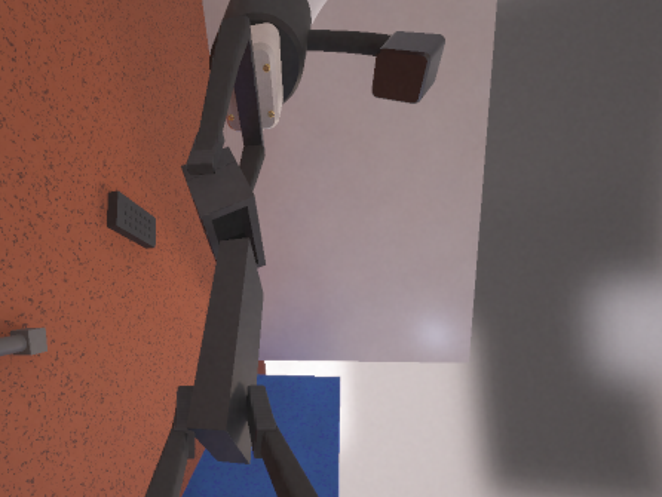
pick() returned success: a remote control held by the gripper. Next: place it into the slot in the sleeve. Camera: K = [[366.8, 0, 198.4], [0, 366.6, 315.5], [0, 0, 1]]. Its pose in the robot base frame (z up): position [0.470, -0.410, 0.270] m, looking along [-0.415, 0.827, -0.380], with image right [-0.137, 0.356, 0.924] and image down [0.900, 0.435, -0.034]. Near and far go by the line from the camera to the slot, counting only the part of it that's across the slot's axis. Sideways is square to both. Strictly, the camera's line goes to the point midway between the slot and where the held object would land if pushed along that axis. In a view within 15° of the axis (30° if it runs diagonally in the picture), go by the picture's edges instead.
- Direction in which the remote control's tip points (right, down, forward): [0.16, -0.82, 0.55]
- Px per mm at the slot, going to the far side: 1.2
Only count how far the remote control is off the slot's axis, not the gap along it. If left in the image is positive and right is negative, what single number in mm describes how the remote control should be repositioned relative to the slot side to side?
-2.4 mm
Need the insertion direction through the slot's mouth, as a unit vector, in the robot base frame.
[-0.91, 0.00, -0.41]
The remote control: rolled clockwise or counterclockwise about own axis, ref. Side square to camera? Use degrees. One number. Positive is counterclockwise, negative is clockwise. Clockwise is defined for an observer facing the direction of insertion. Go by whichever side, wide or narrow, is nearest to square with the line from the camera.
16
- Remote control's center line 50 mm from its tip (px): (233, 349)
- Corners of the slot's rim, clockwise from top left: (211, 220), (247, 205), (258, 263), (228, 274)
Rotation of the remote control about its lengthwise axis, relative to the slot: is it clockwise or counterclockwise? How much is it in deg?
Counterclockwise, 2°
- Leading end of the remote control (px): (243, 269)
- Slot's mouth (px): (237, 243)
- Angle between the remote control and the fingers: 32°
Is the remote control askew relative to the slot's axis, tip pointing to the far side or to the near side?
Far side
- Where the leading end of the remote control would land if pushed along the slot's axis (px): (233, 245)
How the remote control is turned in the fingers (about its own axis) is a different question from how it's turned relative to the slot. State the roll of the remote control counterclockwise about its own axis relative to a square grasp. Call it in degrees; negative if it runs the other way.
17
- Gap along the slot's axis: 18.3 mm
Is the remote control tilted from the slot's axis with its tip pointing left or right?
Right
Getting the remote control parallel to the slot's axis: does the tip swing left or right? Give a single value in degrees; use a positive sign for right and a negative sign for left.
-22
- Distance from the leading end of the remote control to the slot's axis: 2.5 mm
